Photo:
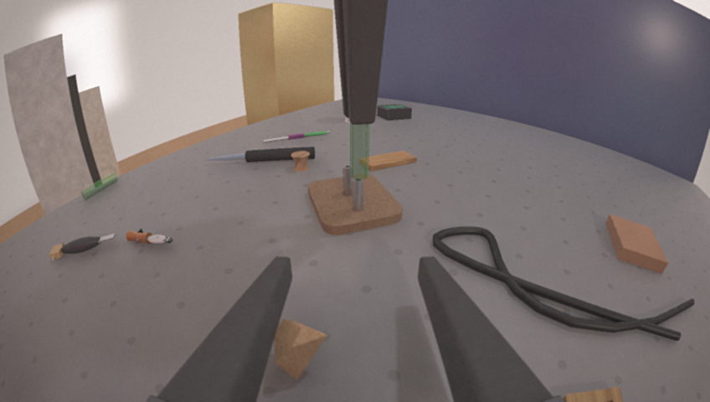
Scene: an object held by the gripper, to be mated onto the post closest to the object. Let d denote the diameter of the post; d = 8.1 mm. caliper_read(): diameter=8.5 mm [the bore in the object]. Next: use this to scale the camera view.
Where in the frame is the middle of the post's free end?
(358, 179)

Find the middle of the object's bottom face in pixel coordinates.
(359, 175)

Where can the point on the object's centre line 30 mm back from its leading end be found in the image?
(359, 132)

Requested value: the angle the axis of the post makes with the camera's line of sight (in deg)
64°

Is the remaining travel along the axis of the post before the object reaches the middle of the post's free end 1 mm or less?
No

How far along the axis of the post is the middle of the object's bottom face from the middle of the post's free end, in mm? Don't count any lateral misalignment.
3 mm

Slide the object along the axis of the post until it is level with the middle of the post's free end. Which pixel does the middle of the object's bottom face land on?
(359, 180)

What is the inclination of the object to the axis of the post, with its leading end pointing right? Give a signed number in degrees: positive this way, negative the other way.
-1

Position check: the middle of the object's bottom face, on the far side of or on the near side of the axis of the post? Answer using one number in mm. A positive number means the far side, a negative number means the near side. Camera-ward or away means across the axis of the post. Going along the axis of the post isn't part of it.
-1

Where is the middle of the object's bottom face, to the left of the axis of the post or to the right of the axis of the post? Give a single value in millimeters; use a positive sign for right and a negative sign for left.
1

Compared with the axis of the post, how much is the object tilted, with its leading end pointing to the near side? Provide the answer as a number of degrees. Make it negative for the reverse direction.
-2

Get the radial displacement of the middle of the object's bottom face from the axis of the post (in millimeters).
2 mm
